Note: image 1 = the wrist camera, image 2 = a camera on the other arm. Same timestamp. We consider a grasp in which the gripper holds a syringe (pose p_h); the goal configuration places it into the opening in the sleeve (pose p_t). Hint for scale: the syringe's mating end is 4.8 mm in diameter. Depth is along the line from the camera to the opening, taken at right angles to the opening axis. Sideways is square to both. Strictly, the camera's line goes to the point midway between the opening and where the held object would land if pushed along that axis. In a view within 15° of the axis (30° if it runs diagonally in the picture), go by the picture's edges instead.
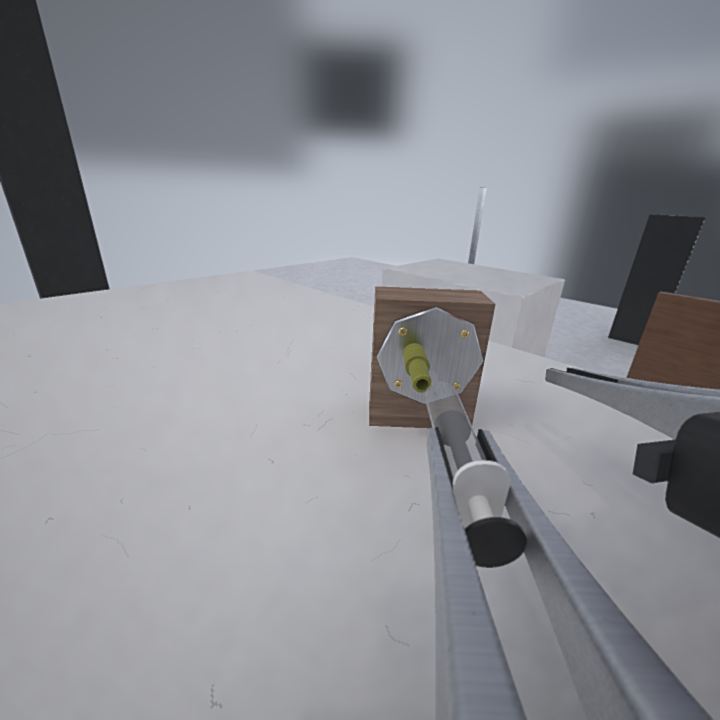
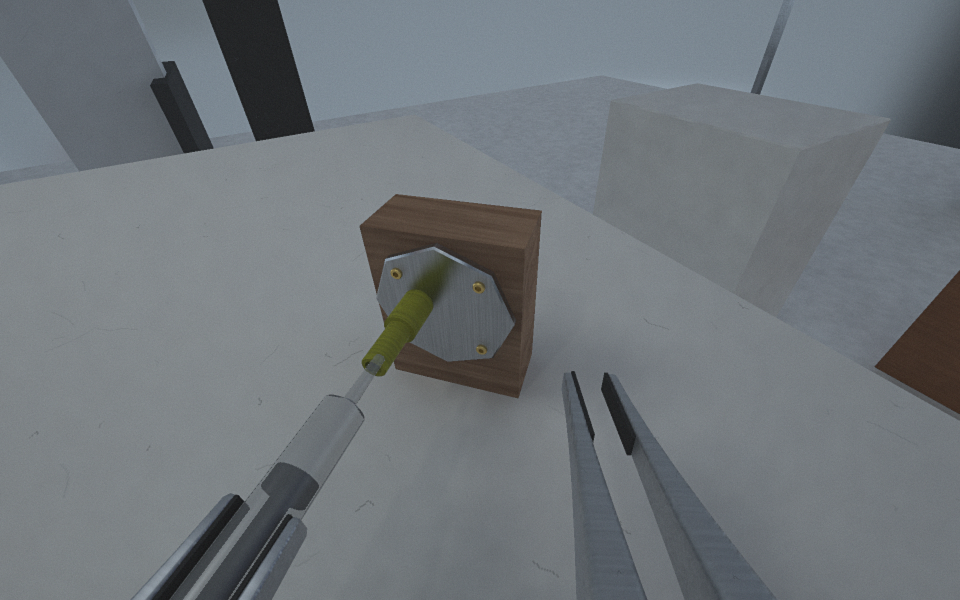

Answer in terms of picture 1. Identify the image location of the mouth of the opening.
[422, 384]

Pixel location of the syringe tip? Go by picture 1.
[432, 372]

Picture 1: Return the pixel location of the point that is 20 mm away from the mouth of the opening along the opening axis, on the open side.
[427, 404]

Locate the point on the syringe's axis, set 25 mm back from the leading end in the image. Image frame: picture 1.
[441, 397]

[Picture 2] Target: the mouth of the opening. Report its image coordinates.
[373, 367]

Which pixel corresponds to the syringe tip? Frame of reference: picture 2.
[380, 357]

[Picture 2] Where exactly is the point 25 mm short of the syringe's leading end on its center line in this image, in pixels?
[341, 413]

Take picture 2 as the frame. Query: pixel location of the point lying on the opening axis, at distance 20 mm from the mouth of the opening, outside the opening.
[343, 410]

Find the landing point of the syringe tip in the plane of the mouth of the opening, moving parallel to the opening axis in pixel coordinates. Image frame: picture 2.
[380, 357]

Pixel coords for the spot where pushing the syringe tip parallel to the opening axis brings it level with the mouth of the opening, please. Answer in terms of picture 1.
[432, 372]

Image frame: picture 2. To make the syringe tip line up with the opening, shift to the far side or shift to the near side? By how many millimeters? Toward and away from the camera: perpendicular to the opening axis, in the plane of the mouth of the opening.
8.7 mm to the far side

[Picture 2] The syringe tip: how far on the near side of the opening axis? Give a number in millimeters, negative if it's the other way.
8.7

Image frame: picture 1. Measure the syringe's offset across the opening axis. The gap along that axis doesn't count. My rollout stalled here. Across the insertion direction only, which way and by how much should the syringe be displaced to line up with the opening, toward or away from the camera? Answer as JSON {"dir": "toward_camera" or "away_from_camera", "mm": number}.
{"dir": "away_from_camera", "mm": 5.1}

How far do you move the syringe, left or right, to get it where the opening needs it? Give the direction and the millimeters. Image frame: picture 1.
7.0 mm left

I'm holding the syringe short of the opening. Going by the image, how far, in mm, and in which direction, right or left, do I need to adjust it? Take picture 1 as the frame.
7.0 mm, left
